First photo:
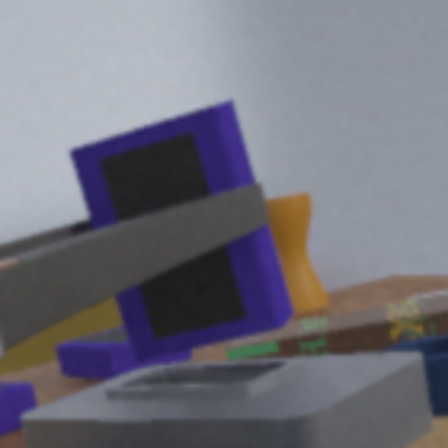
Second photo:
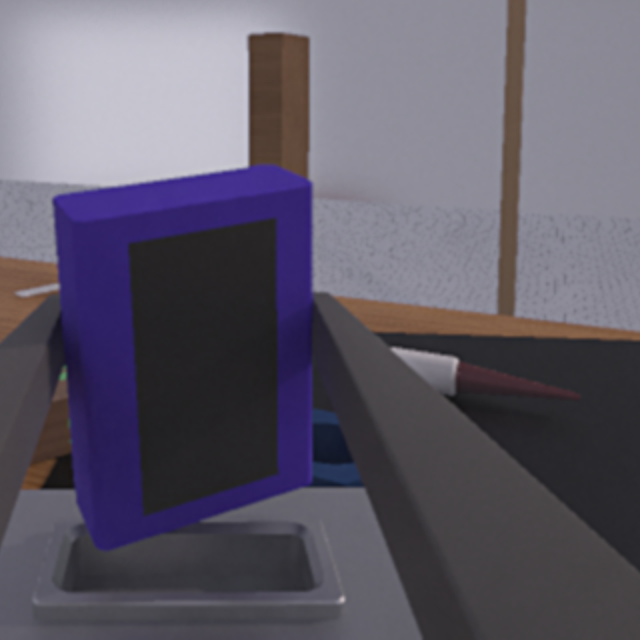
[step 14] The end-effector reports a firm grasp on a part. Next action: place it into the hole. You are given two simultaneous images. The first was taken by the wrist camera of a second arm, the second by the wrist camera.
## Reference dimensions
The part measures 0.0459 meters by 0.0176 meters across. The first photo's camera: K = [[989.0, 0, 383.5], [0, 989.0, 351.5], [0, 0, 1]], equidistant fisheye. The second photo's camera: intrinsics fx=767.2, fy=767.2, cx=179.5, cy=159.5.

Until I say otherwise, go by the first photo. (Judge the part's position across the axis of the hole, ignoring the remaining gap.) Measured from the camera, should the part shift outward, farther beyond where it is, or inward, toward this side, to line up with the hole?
Inward
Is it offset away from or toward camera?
Away
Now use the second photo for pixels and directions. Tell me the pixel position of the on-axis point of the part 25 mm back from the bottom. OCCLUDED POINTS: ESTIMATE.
(191, 378)
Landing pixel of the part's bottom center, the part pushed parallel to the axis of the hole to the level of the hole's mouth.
(195, 533)
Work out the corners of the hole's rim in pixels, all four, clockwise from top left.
(73, 527), (302, 525), (318, 586), (58, 587)
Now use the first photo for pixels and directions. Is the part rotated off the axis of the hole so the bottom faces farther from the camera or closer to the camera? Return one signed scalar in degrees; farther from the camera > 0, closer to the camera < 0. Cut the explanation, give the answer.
5
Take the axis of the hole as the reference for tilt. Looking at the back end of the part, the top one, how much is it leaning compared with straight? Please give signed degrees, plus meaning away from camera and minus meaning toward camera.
-5°
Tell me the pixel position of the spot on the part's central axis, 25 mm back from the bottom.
(188, 253)
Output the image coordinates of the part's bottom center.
(214, 336)
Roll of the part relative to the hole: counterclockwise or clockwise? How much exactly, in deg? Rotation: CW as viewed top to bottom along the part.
23° counterclockwise
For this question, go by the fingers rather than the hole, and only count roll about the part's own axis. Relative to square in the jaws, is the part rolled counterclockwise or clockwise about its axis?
Counterclockwise
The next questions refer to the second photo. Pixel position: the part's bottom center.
(195, 490)
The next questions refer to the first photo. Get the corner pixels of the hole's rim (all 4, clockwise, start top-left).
(121, 385), (164, 368), (286, 362), (245, 381)
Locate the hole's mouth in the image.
(201, 374)
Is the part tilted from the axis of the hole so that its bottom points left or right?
Right
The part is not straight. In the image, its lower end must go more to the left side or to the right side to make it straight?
left
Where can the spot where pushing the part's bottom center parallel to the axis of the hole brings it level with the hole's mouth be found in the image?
(221, 368)
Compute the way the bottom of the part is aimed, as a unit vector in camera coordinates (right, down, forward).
[0.25, 0.92, 0.29]
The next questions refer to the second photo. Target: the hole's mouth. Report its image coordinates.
(188, 554)
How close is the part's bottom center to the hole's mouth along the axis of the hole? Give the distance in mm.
9 mm
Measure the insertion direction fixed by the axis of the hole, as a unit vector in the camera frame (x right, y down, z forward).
[0.01, 0.99, 0.11]
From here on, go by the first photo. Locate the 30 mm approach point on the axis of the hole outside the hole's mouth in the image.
(181, 270)
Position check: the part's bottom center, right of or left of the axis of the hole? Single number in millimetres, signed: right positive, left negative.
6
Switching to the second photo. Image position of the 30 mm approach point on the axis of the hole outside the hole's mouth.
(186, 405)
